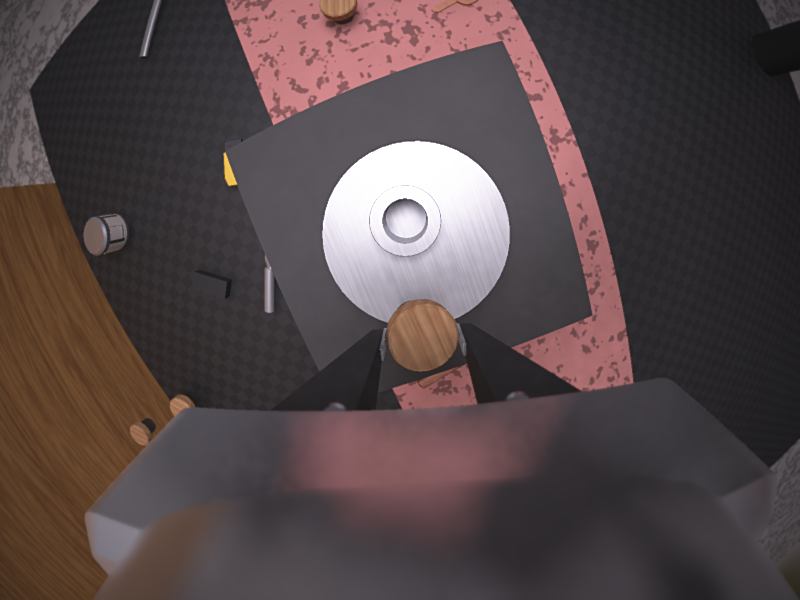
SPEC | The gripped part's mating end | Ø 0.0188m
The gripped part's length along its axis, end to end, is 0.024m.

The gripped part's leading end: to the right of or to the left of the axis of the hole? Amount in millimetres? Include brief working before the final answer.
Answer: Leading end at (412, 319), hole at (405, 221)
Gap along the axis ≈ 5.2 mm
Pushed straight in, it lands at (412, 315)
Its miss has a component of 8.5 px to the right
Scale that way ≈ 2.36 px/mm
Offset = 8.5 / 2.36 = 3.6 mm
Answer: 3.6 mm right

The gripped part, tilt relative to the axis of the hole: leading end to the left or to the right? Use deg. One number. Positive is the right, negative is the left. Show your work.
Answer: Leading end at (412, 319)
20 mm back along its center line: (422, 335)
If it were straight, that would be at (412, 336)
The difference has a component of 9.4 px to the right
At about 2.68 px/mm, that's 9.4 / 2.68 = 3.5 mm
Its rear end leans asin(3.5 / 20) = 10° that way, so its leading end points to the left
Answer: -10

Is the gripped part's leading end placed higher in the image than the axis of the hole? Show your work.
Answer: Leading end at (412, 319), hole at (405, 221)
Gap along the axis ≈ 5.2 mm
Pushed straight in, it lands at (412, 315)
Its miss has a component of 94.5 px toward the bottom of the picture
Scale that way ≈ 2.32 px/mm
Offset = 94.5 / 2.32 = 40.7 mm
Answer: no

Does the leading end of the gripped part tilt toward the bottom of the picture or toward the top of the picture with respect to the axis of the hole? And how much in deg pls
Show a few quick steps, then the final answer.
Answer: Leading end at (412, 319)
20 mm back along its center line: (422, 335)
If it were straight, that would be at (412, 336)
The difference has a component of 0.7 px toward the top of the picture
At about 2.49 px/mm, that's 0.7 / 2.49 = 0.3 mm
Its rear end leans asin(0.3 / 20) = 1° that way, so its leading end points toward the bottom of the picture
Answer: 1° down
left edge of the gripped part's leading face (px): (393, 319)
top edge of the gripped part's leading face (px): (413, 300)
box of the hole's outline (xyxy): [382, 198, 428, 243]
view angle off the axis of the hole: 4°
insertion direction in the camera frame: [0.04, -0.26, 0.96]
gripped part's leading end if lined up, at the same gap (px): (404, 221)
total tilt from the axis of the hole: 10°
